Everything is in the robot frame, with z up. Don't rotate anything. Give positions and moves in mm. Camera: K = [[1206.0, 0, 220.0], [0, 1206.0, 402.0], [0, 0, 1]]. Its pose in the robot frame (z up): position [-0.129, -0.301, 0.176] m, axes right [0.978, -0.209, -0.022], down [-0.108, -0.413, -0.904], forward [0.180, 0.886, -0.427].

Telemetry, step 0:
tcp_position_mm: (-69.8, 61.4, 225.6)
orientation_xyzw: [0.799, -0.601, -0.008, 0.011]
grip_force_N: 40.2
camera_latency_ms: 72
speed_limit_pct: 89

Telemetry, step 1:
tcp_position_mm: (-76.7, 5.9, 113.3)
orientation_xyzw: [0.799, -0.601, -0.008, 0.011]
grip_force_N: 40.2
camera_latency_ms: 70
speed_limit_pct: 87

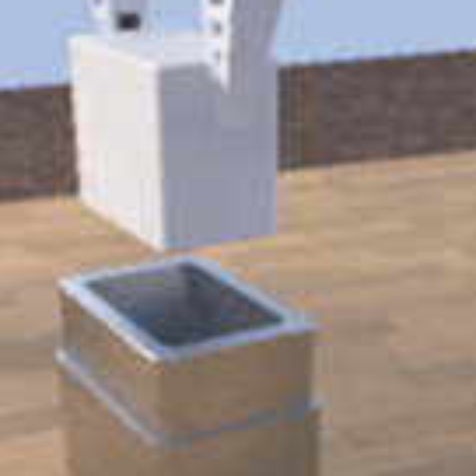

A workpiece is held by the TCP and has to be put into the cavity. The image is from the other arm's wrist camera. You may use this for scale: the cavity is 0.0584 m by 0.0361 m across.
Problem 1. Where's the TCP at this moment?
(-76.7, 5.9, 113.3)
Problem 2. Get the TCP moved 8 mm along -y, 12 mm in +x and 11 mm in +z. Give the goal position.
(-64.7, -2.1, 124.3)
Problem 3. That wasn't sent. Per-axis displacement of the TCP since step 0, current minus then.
(-6.9, -55.5, -112.3)
